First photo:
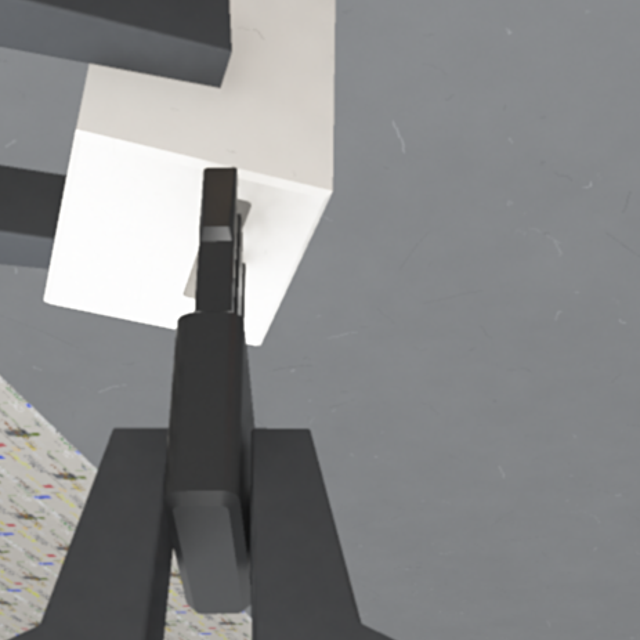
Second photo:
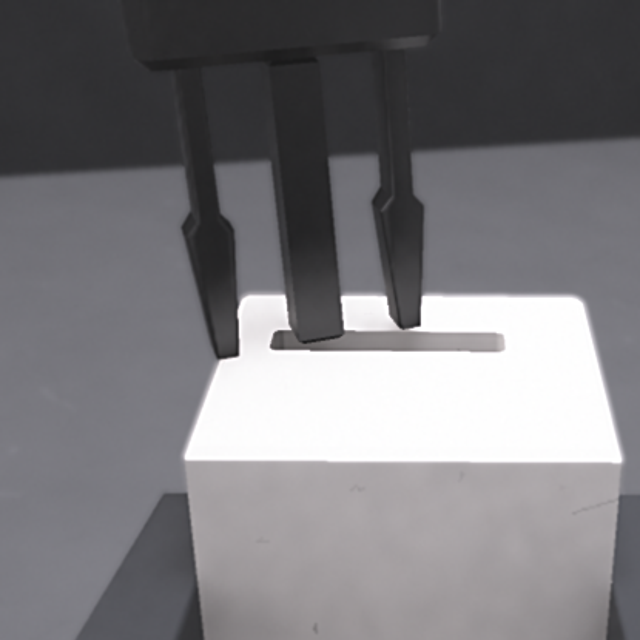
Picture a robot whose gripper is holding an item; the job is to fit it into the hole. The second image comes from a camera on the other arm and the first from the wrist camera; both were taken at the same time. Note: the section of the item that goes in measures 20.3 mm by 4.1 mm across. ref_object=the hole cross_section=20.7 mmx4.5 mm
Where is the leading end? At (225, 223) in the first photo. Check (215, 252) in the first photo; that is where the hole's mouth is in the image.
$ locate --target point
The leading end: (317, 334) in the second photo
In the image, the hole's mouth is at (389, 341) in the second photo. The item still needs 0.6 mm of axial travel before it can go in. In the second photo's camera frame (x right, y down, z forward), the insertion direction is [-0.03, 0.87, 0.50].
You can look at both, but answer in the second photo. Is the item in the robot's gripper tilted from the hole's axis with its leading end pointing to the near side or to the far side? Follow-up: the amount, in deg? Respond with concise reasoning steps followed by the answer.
If it were straight, the item would be seen about 66° from end-on
It's seen about 67° from end-on
Its rear end leans 67 - 66 = 1° to the far side, so its leading end points to the near side
So: near side, 1 deg
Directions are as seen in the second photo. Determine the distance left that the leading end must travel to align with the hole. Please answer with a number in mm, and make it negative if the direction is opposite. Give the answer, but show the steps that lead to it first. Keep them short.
Leading end at (317, 334), hole at (389, 341)
Gap along the axis ≈ 0.6 mm
Pushed straight in, it lands at (317, 341)
Its miss has a component of 71.8 px left
Scale that way ≈ 11.38 px/mm
Offset = 71.8 / 11.38 = 6.3 mm
So: -6.3
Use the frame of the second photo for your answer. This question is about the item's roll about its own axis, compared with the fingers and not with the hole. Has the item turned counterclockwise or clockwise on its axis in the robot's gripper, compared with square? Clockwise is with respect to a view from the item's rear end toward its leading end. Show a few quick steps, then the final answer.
Across its leading end, its midline runs from (213, 351) to (415, 318)
Square in the fingers, that would run from (212, 348) to (417, 321)
So it's rolled about 4° counterclockwise
So: counterclockwise
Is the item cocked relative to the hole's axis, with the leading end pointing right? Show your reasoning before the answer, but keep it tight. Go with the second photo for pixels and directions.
Leading end at (317, 334)
20 mm back along its center line: (293, 104)
If it were straight, that would be at (305, 105)
The difference has a component of 12.5 px left
At about 12.6 px/mm, that's 12.5 / 12.6 = 1.0 mm
Its rear end leans asin(1.0 / 20) = 3° that way, so its leading end points right
So: yes
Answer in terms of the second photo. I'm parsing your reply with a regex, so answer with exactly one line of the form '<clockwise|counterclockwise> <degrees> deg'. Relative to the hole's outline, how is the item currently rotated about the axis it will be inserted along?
counterclockwise 19 deg
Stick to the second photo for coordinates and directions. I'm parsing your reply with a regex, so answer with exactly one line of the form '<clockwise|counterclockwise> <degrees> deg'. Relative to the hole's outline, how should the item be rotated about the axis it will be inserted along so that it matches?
clockwise 19 deg
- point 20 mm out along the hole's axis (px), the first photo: (203, 379)
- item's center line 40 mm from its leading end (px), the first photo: (213, 500)
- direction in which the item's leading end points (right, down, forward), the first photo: [0.00, -0.80, 0.60]
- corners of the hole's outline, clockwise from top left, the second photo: (274, 329), (504, 331), (506, 353), (268, 350)
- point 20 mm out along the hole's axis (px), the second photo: (385, 114)
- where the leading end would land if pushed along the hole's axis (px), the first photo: (226, 219)
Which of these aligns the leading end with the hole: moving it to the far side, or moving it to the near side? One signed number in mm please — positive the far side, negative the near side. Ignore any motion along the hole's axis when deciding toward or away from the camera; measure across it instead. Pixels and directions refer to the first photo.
6.2
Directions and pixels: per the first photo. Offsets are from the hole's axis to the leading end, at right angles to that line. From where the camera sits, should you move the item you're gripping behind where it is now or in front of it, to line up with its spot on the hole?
Behind
